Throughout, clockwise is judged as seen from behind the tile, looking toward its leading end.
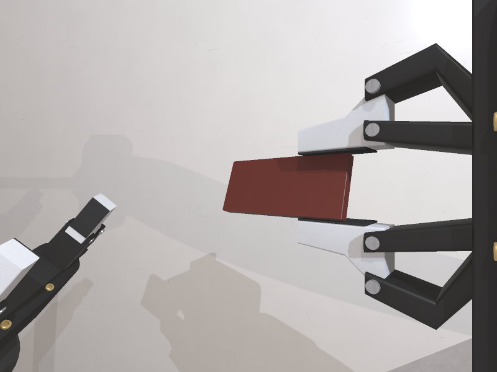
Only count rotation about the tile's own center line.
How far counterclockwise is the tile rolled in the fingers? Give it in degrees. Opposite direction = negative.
-18
